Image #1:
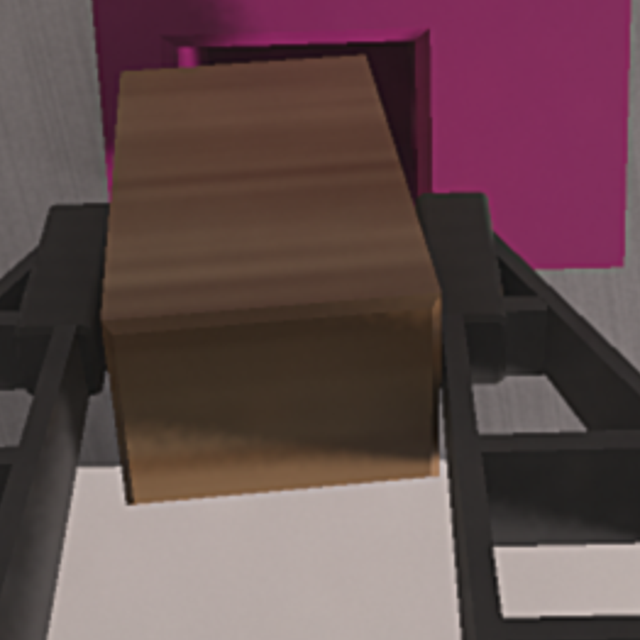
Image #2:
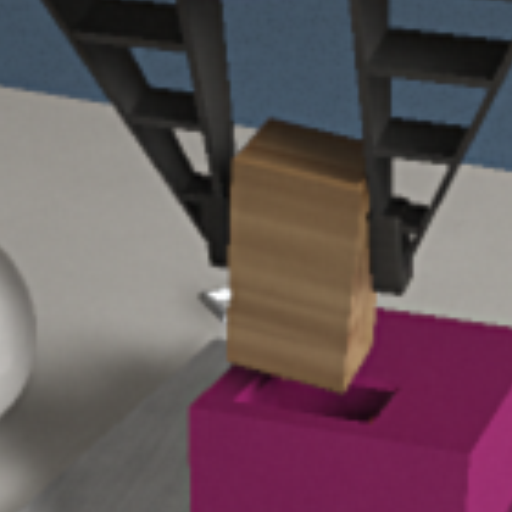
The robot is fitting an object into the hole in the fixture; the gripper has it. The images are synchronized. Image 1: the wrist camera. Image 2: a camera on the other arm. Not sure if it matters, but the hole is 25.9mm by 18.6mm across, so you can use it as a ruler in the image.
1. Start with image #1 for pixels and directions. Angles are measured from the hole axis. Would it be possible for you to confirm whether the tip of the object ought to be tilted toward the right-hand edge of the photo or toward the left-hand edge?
It ought to be tilted toward the right-hand edge.

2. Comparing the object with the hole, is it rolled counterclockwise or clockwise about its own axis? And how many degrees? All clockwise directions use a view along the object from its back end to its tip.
0°

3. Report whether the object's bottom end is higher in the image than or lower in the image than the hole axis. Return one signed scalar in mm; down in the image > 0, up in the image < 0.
-1

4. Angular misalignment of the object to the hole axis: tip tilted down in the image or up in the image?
Up

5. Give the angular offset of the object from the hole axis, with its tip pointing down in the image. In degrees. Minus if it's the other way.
-12

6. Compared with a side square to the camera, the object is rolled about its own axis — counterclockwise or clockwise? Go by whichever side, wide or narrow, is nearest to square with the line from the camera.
Clockwise

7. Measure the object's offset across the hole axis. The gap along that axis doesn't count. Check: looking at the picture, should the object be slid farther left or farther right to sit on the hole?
Farther right

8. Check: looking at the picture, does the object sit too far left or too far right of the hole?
Too far left
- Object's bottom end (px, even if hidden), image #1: (248, 137)
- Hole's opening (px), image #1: (298, 130)
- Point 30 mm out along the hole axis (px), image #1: (281, 213)
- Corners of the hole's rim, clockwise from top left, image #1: (175, 50), (415, 42), (418, 207), (186, 213)
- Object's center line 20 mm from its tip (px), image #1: (259, 232)
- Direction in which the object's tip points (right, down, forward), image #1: [-0.11, -0.48, 0.87]
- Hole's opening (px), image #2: (320, 391)
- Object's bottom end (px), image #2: (299, 356)
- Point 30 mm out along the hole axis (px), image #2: (322, 249)
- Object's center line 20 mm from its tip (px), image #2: (305, 273)
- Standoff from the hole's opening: 6 mm
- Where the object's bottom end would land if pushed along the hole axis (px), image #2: (299, 385)
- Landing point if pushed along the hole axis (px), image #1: (253, 122)
